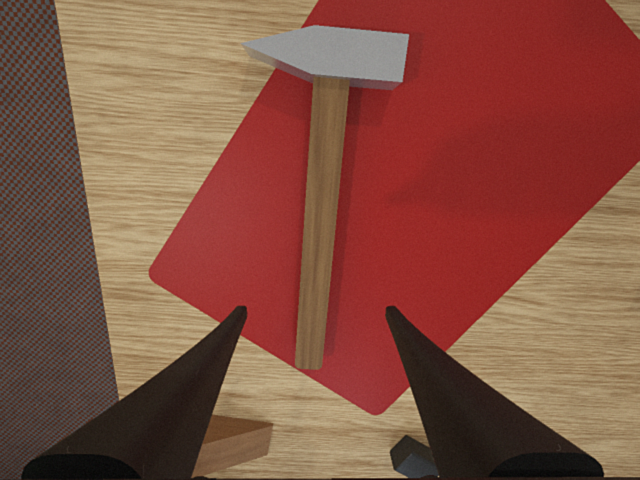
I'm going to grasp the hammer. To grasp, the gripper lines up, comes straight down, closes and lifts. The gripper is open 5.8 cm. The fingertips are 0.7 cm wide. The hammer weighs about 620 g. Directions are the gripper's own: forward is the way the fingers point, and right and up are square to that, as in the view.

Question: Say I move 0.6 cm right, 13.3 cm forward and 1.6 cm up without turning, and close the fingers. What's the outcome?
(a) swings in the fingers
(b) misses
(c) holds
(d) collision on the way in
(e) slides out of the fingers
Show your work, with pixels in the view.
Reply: Open fingertips: [289, 211] and [359, 212]
Their height above the table: 0.9 cm
Way in: clear.
The fingers overlap it by 1.2 cm from their tips.
Width at the pads: 2.5 cm
Once gripped, the pads press on it head-on.
Weight: about 620 g
Center of mass: [335, 86], 9.5 cm horizontally from the middle of where it's gripped
That's more twist than the pads can resist.
Answer: a

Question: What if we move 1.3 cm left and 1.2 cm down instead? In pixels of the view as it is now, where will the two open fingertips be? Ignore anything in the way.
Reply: [219, 335] and [354, 335]

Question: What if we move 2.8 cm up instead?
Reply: [242, 249] and [390, 249]

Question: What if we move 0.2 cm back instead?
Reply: [246, 314] and [386, 314]

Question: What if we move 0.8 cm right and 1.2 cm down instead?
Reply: [267, 337] and [401, 337]

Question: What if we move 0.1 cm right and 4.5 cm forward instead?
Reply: [266, 270] and [369, 271]

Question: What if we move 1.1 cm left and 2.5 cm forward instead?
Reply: [236, 285] and [352, 285]

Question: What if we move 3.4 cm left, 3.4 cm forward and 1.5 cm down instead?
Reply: [199, 304] and [306, 304]

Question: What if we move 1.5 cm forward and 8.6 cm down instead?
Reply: [263, 436] and [368, 436]
